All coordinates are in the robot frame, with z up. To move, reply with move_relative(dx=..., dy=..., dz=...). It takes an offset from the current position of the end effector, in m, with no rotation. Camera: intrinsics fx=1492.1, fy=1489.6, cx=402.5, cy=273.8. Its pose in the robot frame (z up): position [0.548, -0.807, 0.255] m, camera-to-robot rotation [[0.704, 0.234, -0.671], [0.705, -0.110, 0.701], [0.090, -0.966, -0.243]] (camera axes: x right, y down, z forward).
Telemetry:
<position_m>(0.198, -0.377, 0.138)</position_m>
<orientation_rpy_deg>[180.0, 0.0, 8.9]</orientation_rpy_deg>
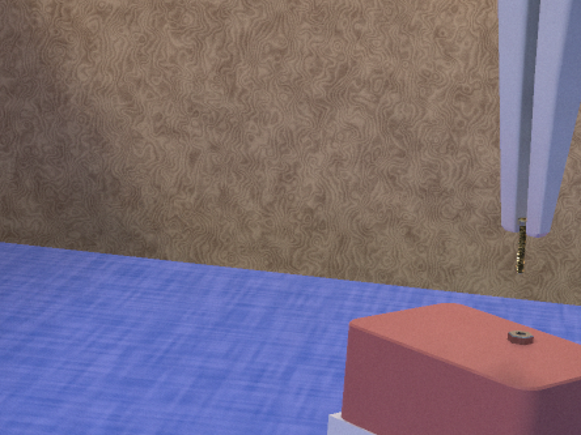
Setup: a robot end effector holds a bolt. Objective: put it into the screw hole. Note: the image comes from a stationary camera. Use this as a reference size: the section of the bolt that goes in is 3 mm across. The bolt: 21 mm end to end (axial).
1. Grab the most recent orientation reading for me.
[180.0, 0.0, 8.9]
